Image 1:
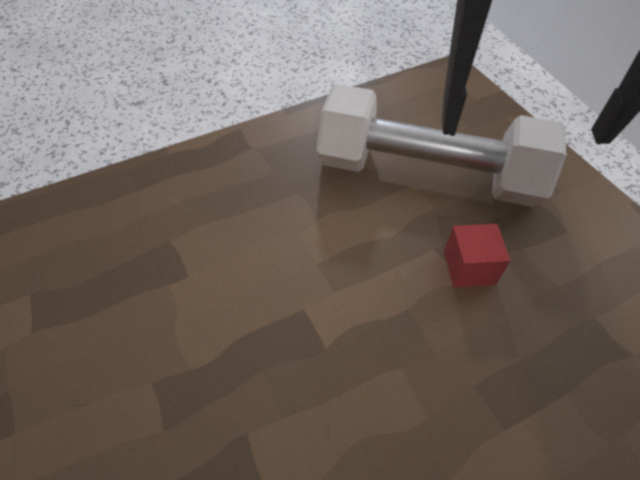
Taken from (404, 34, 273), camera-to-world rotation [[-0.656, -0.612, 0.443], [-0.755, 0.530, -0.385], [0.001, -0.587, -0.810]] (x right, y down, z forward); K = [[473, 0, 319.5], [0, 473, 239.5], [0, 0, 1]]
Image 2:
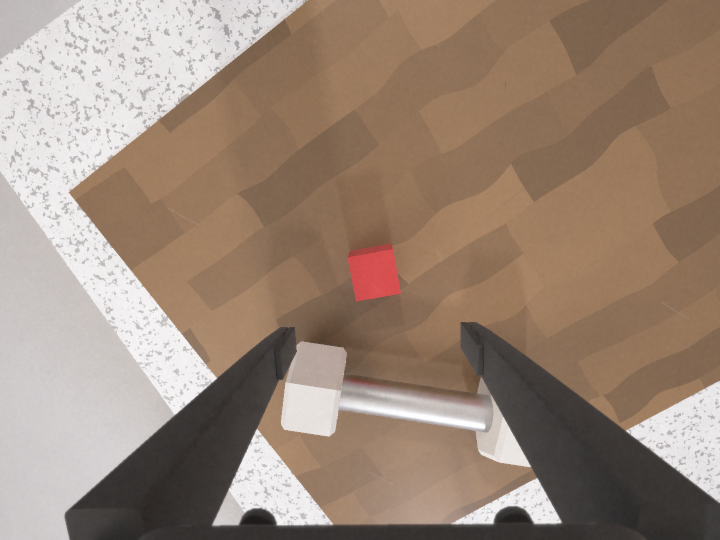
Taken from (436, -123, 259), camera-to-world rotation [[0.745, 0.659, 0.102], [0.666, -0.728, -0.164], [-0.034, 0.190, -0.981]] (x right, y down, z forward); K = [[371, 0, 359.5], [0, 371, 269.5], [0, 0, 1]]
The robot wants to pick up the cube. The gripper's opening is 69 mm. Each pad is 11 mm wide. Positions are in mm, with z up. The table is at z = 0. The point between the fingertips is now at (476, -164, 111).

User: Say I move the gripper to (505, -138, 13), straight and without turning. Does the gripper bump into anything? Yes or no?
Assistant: Yes

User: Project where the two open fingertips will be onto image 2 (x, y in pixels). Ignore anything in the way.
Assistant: (382, 285) and (484, 281)

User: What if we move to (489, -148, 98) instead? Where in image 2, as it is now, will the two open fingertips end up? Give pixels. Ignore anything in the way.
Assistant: (345, 320) and (498, 316)

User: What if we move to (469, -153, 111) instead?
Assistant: (300, 309) and (467, 304)

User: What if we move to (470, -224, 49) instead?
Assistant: (247, 362) and (359, 359)

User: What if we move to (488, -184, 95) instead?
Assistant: (295, 370) and (440, 367)
